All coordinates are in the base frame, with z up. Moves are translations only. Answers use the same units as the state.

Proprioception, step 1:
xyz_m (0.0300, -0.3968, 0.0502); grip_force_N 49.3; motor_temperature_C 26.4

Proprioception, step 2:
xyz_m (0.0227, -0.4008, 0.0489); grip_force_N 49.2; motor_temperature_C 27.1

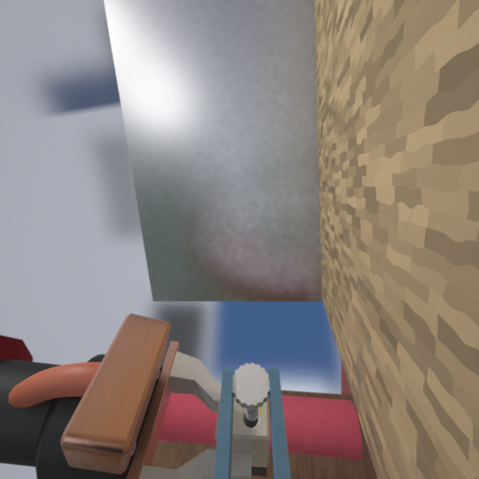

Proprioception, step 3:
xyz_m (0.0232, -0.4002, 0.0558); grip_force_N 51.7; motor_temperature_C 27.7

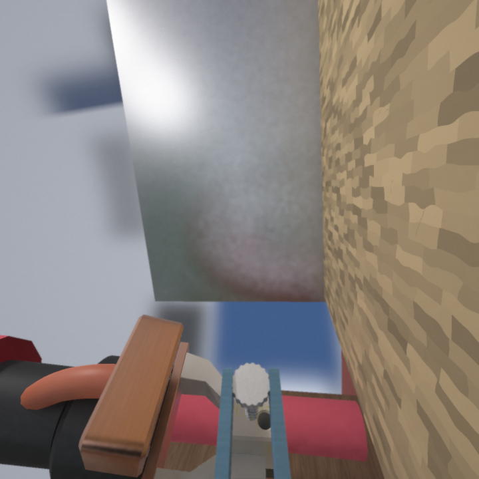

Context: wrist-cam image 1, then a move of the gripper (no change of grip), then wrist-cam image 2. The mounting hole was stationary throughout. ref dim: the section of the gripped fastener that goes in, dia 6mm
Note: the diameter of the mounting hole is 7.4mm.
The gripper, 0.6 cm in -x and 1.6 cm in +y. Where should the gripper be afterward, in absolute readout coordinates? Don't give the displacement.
(0.0172, -0.3842, 0.0558)
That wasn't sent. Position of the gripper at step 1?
(0.0300, -0.3968, 0.0502)
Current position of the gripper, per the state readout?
(0.0232, -0.4002, 0.0558)
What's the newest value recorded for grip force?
51.7 N
